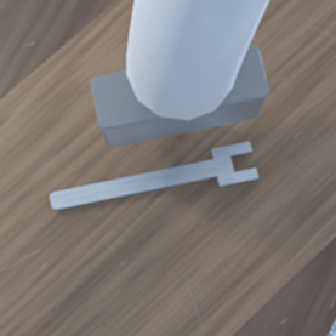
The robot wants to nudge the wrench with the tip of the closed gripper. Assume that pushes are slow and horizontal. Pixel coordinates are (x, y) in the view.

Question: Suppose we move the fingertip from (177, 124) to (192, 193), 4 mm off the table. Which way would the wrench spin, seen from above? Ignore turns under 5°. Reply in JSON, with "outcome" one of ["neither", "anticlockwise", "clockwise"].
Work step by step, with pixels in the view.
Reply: In the view, it goes mostly down.
The center of mass is at (162, 179).
The push's line passes right of the center of mass.
Pushing down, right of the center of mass, turns it clockwise.
Answer: {"outcome": "clockwise"}
